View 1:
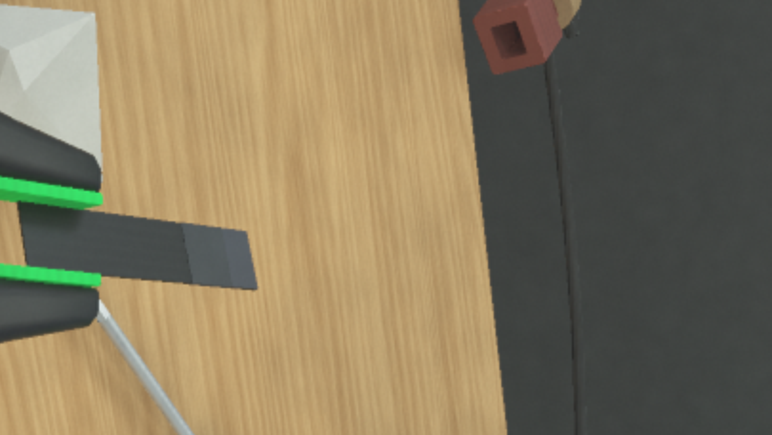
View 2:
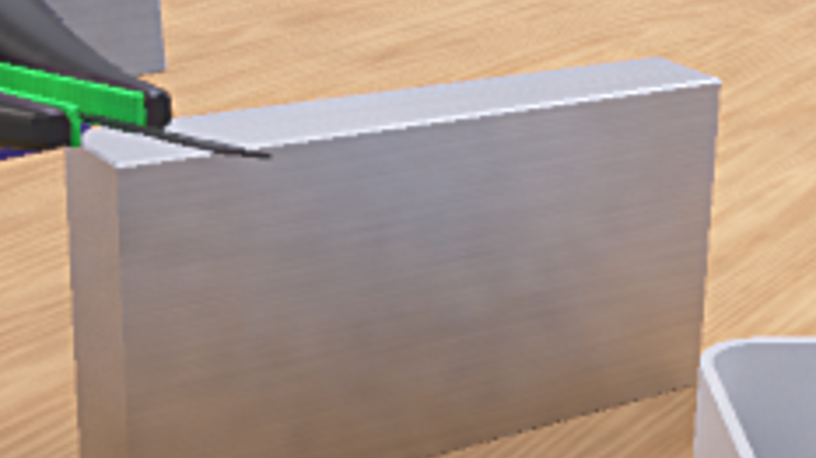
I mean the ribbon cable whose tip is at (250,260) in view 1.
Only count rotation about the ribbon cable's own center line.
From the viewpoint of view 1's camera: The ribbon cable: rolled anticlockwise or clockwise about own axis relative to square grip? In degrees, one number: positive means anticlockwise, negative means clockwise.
15
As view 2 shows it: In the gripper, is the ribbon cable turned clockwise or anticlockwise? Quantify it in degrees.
15° clockwise
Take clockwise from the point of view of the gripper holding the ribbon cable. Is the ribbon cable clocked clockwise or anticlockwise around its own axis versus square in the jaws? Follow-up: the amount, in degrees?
15° anticlockwise
